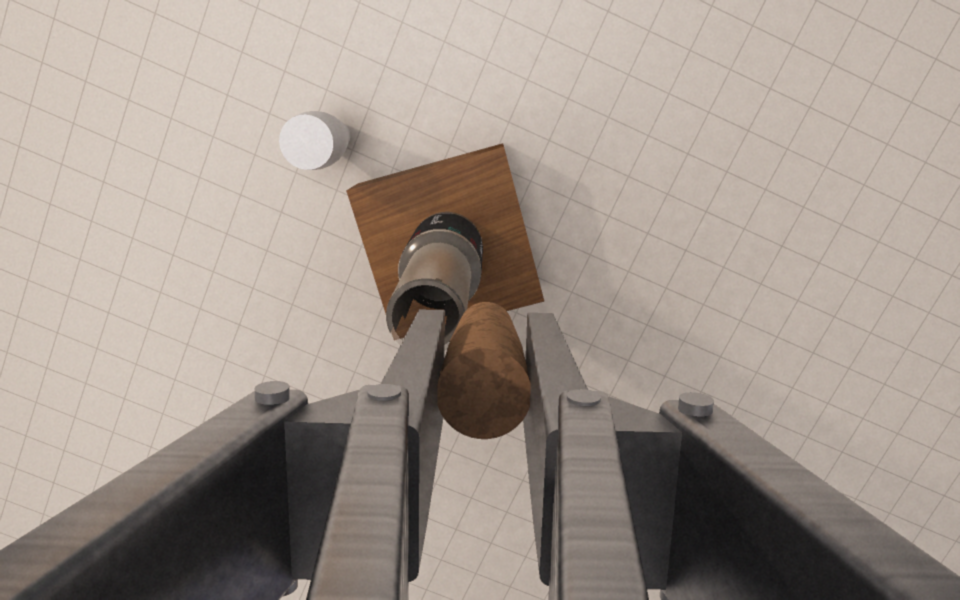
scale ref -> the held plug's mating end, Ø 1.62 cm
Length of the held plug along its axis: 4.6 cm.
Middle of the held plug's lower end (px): (486, 328)
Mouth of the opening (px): (425, 317)
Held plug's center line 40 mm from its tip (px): (484, 383)
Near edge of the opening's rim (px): (430, 285)
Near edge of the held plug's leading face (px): (490, 302)
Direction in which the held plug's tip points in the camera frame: [0.01, -0.20, 0.98]
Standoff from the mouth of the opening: 6.7 mm
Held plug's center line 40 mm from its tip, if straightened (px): (484, 393)
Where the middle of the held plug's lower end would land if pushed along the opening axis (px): (486, 319)
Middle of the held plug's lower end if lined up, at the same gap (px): (423, 326)
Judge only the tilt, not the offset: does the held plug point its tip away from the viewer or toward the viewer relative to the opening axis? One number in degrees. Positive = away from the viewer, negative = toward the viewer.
3
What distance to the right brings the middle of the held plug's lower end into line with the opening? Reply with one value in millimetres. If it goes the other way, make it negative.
-15.0
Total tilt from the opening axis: 3 degrees
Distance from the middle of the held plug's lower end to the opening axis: 15.2 mm
